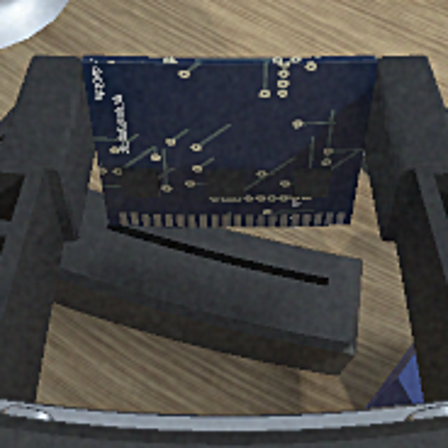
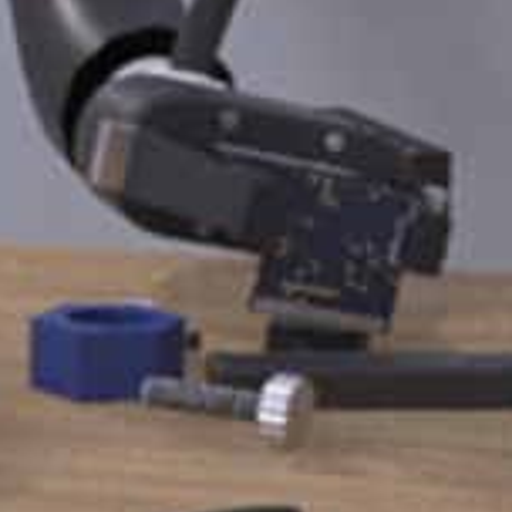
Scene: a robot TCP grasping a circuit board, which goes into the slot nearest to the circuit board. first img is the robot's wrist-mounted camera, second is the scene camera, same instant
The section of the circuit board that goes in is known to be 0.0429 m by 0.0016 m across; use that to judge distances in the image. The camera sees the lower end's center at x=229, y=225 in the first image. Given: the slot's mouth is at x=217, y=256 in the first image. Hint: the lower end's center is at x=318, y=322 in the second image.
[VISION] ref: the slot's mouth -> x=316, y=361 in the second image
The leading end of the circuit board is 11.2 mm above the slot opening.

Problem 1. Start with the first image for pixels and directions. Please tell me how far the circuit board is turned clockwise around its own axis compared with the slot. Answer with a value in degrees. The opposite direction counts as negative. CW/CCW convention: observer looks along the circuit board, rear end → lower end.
-10
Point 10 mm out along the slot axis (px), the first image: x=228, y=229
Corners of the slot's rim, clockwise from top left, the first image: x=109, y=220, x=328, y=278, x=327, y=286, x=105, y=228
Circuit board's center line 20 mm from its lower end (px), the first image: x=229, y=151
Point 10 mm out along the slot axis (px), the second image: x=317, y=326
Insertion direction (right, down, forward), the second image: [-0.04, 0.97, 0.25]
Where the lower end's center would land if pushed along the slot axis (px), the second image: x=316, y=361
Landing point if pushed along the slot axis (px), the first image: x=217, y=256
